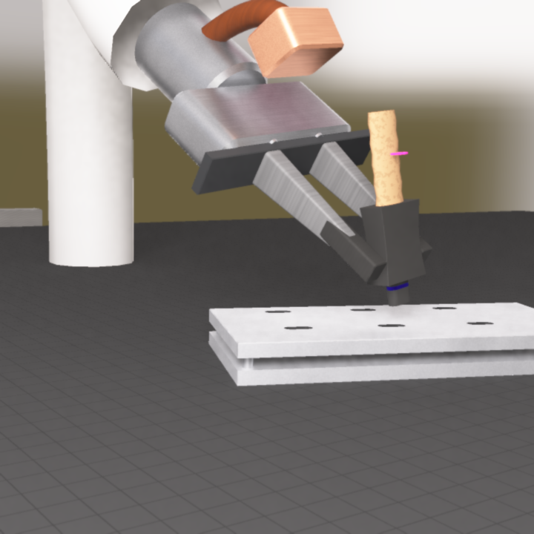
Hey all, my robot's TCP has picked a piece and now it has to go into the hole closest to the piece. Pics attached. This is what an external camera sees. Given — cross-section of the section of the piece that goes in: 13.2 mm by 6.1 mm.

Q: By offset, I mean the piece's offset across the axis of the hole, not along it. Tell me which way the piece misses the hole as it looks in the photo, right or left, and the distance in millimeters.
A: Right, 3.3 millimeters

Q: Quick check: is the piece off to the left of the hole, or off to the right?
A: It's off to the right.

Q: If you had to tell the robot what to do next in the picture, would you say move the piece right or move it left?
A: I'd say move it left.

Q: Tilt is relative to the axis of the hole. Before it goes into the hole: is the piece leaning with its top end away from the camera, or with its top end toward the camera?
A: toward

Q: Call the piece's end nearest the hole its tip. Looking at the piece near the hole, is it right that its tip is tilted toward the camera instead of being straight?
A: No

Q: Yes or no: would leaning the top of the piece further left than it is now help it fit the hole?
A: no

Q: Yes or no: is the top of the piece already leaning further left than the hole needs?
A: yes
